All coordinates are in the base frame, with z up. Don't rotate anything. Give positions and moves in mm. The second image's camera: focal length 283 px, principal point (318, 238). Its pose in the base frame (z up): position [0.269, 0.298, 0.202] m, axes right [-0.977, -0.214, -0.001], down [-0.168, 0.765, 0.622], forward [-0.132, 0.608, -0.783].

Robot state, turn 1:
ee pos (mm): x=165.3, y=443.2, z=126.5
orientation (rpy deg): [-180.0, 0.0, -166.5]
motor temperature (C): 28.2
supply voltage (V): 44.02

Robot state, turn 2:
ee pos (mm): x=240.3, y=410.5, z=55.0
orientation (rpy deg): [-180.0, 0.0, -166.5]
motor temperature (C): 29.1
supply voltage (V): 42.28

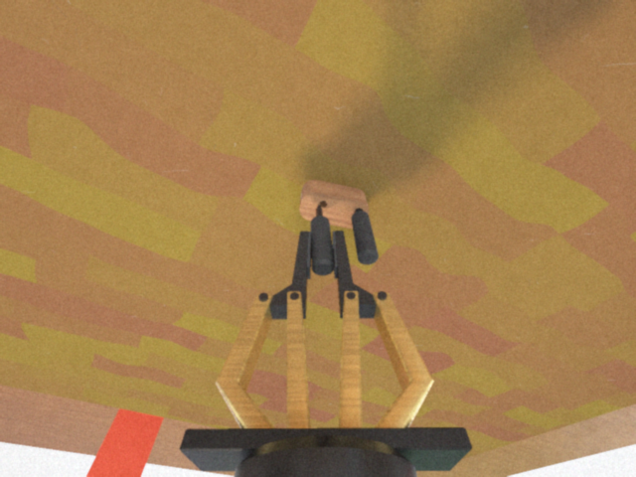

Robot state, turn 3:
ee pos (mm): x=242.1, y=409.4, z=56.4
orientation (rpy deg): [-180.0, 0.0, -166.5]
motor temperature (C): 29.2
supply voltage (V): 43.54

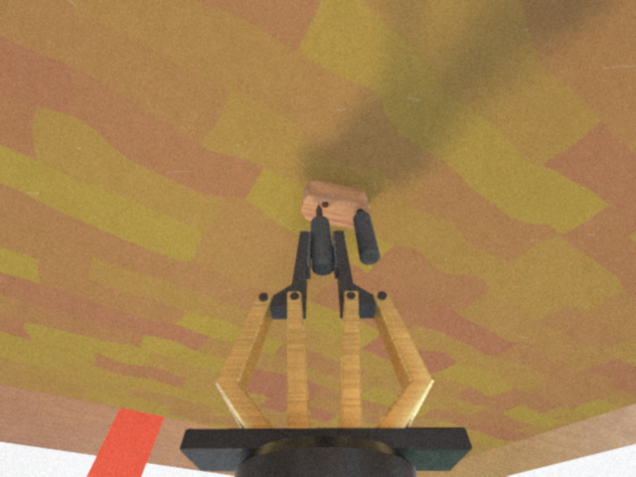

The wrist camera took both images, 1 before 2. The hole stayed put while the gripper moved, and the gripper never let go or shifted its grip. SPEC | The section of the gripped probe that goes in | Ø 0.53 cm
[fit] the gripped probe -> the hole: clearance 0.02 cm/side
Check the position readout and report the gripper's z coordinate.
56.4 mm

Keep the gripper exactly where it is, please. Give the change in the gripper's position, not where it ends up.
x=0.0, y=0.0, z=0.0
